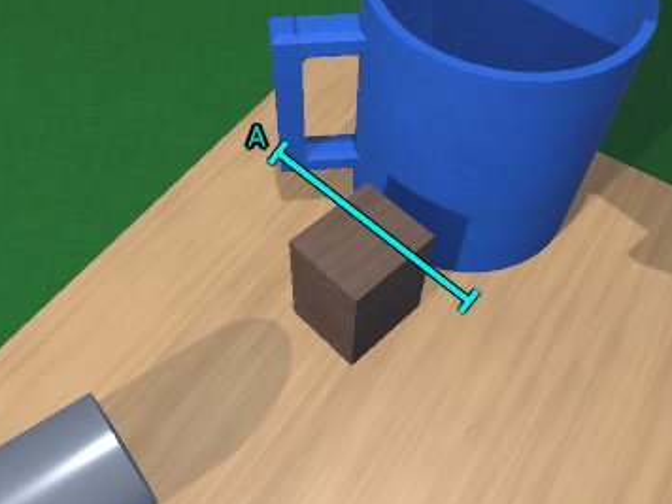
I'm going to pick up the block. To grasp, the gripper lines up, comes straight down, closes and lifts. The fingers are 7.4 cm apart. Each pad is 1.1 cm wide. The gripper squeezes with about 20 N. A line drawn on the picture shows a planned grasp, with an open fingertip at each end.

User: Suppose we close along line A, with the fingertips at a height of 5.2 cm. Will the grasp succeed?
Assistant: No
